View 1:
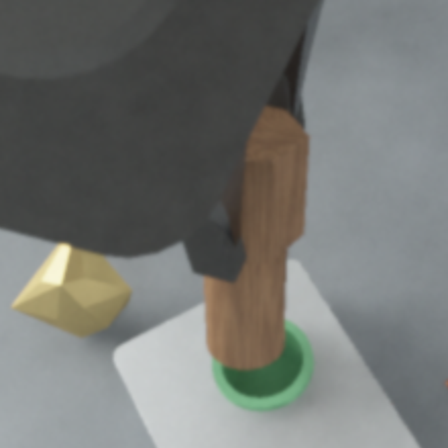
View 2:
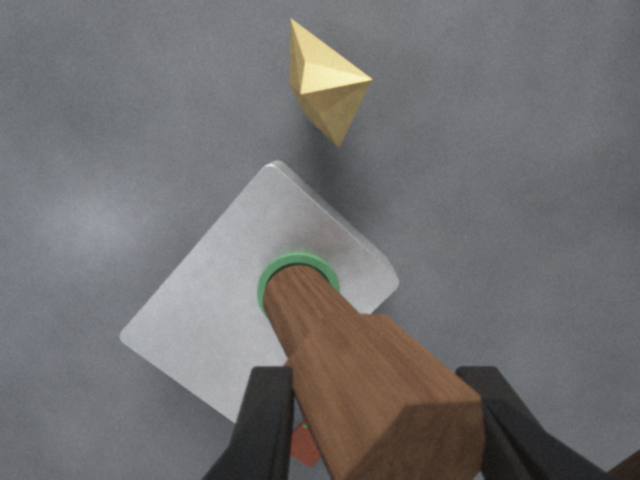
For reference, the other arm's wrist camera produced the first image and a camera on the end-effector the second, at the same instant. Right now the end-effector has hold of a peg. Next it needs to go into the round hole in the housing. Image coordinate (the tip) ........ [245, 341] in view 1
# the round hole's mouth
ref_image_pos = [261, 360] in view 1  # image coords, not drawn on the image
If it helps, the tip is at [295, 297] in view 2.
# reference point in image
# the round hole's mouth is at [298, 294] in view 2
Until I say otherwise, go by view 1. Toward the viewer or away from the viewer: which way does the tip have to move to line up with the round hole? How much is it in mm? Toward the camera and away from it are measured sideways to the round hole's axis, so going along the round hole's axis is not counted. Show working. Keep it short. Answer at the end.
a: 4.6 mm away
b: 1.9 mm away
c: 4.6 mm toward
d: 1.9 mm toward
View 1: tip at [245, 341], round hole at [261, 360]
View 2: tip at [295, 297], round hole at [298, 294]
Let g be the gap along the axis, d the offset away from view 1's camera, and s the offset to the right in view 1
s ≈ -3.2 mm
In view 1 it looks 6.7 mm out along the axis: 0.47 g + 0.88 d + 0.01 s = 6.7
In view 2 it looks 1.1 mm out along the axis: 0.41 g - 0.63 d + 0.66 s = 1.1
Solving: g = 10.8 mm, d = 1.9 mm
So: d
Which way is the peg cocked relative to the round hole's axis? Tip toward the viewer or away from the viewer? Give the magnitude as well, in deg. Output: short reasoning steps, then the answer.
Tip at [245, 341]
50 mm back along its center line: [245, 203]
If it were straight, that would be at [216, 249]
The difference has a component of 43.3 px away from the viewer
At about 3.1 px/mm, that's 43.3 / 3.1 = 14.0 mm
Its tail end leans asin(14.0 / 50) = 16° that way, so its tip points toward the viewer
So: Toward, 16 deg
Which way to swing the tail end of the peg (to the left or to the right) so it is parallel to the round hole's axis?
Left
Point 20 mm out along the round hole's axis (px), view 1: [252, 328]
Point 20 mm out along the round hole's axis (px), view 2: [295, 319]
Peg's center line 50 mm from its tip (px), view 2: [361, 387]
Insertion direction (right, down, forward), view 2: [0.00, -0.27, 0.96]
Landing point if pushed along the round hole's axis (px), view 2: [297, 285]
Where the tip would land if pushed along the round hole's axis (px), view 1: [250, 357]
